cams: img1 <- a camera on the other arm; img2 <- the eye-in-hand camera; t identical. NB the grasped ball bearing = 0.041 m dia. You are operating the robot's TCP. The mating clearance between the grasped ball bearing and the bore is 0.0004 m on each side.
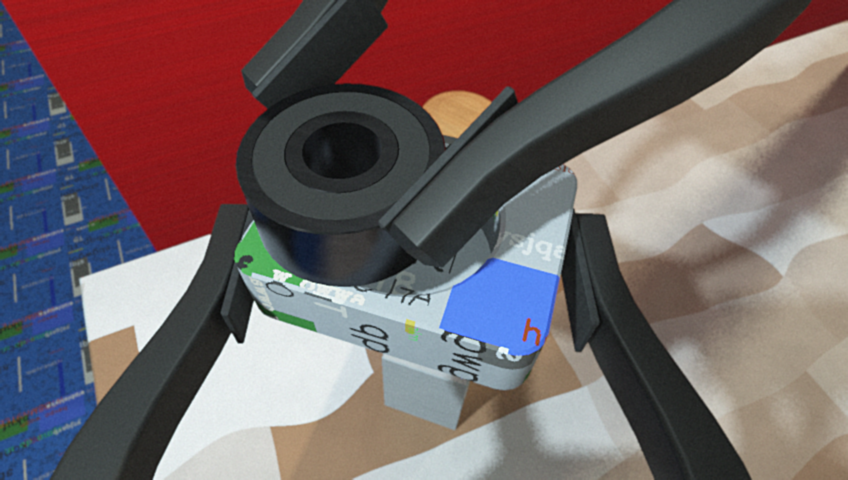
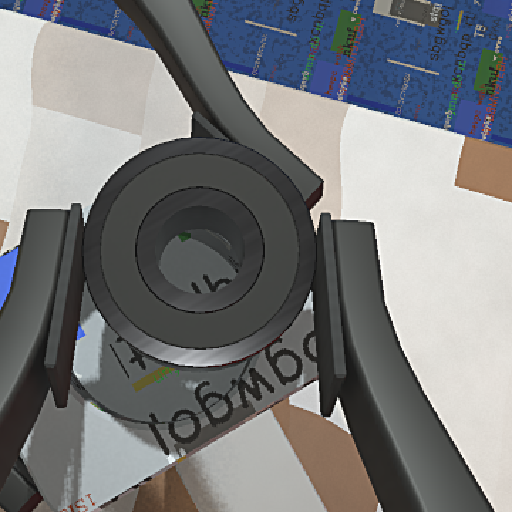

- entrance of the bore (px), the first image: (408, 211)
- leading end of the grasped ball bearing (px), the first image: (350, 207)
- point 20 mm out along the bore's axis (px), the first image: (407, 147)
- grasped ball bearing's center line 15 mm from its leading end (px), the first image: (343, 160)
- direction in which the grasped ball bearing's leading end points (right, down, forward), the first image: [-0.01, 0.58, 0.81]
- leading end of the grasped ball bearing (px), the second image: (199, 267)
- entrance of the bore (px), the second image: (154, 316)
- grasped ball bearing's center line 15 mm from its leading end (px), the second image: (199, 252)
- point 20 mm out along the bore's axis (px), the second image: (148, 302)
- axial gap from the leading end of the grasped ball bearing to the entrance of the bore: 0.9 mm
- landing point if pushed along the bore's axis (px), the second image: (199, 268)
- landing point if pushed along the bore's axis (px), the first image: (350, 210)
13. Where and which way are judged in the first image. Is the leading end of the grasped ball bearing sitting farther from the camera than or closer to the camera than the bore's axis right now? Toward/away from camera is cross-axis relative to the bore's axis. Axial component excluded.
farther
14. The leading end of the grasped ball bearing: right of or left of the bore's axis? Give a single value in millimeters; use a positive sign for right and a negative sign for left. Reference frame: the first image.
-12.8
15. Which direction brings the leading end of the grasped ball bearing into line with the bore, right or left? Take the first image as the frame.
right
